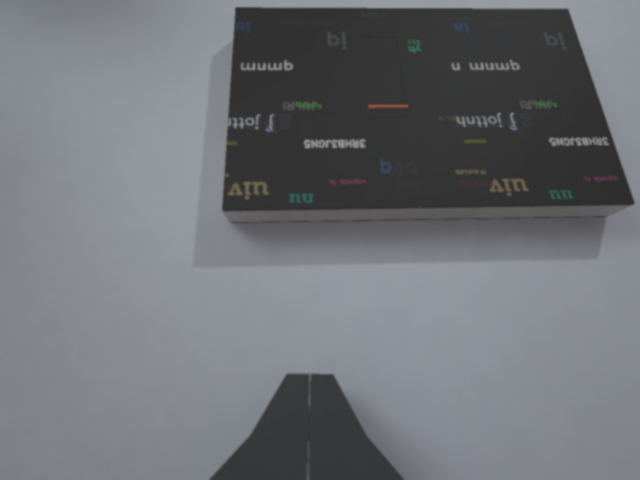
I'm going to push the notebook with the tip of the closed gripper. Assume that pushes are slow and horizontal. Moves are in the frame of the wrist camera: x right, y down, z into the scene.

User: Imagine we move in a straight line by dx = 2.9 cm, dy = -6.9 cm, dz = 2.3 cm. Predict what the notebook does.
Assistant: It slides along with almost no turn.
